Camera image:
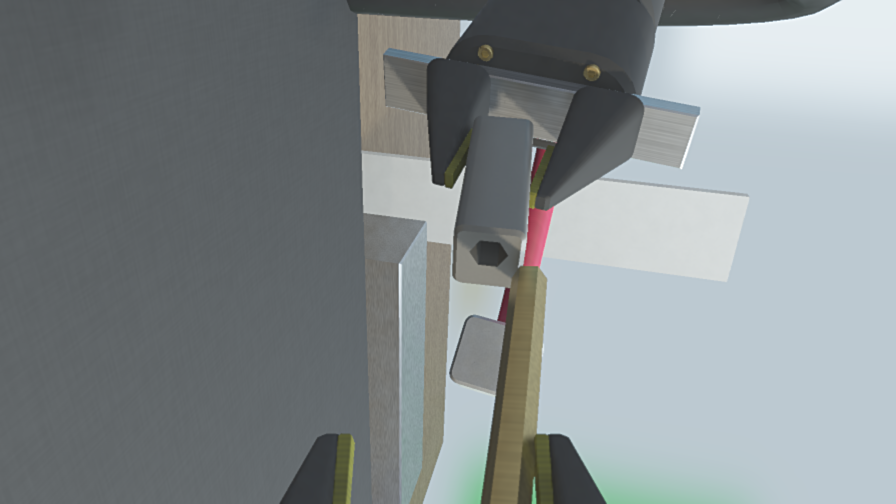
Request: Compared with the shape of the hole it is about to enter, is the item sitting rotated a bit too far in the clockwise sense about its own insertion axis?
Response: No

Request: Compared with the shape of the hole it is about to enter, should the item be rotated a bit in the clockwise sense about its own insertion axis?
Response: Yes

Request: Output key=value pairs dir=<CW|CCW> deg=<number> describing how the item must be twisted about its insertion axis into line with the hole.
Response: dir=CW deg=8

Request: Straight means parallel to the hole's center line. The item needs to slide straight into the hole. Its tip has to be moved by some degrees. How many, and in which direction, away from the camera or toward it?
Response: 8 degrees, toward the camera.

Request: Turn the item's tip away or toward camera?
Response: toward

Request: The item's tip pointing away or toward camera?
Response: away

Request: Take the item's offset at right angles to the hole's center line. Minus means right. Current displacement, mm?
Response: -10 mm

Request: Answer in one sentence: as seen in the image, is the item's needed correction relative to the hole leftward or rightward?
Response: Its needed correction is leftward.

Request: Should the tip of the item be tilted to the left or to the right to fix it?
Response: The tip should be tilted to the left.

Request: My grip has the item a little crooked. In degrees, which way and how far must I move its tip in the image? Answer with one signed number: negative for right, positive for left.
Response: 2°

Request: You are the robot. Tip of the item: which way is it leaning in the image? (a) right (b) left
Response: a

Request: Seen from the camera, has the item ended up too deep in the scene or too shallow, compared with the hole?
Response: Too deep

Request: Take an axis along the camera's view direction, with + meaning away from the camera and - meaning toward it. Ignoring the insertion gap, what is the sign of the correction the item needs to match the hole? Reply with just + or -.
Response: -
